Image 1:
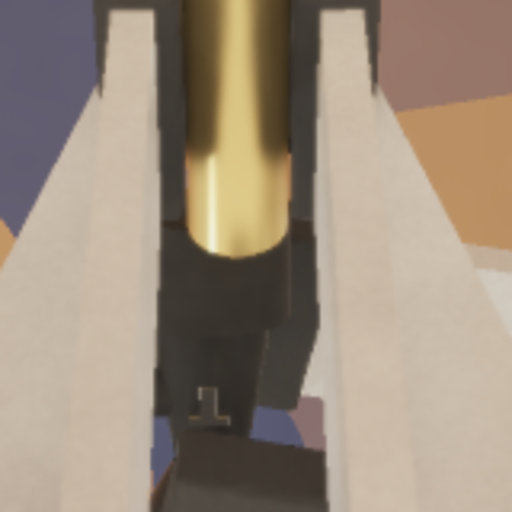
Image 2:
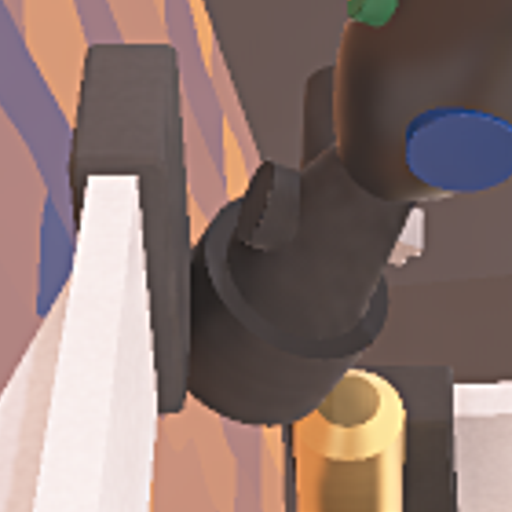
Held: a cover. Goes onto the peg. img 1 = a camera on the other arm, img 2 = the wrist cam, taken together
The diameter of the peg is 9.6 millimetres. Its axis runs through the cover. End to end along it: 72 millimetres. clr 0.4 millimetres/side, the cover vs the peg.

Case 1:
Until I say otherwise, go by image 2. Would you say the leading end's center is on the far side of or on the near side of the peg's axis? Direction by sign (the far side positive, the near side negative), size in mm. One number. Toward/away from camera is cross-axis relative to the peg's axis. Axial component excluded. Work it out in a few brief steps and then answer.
Image 2: leading end at (243, 344), peg at (348, 400)
Image 1: leading end at (208, 206), peg at (237, 237)
Let g be the gap along the axis, d the offset away from image 2's camera, and s the offset to the right in image 2
s ≈ -8.7 mm
In image 2 it looks 5.0 mm out along the axis: 0.59 g + 0.81 d + 0.03 s = 5.0
In image 1 it looks -3.2 mm out along the axis: 0.75 g - 0.07 d + 0.66 s = -3.2
Solving: g = 3.7 mm, d = 3.8 mm
=> 3.8
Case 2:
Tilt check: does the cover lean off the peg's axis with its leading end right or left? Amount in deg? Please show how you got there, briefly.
Leading end at (243, 344)
30 mm back along its center line: (402, 137)
If it were straight, that would be at (225, 103)
The difference has a component of 175.2 px right
At about 13.13 px/mm, that's 175.2 / 13.13 = 13.3 mm
Its back end leans asin(13.3 / 30) = 26° that way, so its leading end points left
=> 26 degrees left
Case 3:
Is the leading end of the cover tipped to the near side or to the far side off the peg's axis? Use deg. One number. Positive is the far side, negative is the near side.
3
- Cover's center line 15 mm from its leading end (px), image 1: (210, 349)
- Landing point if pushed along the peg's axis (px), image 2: (246, 370)
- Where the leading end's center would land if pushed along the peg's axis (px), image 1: (208, 178)
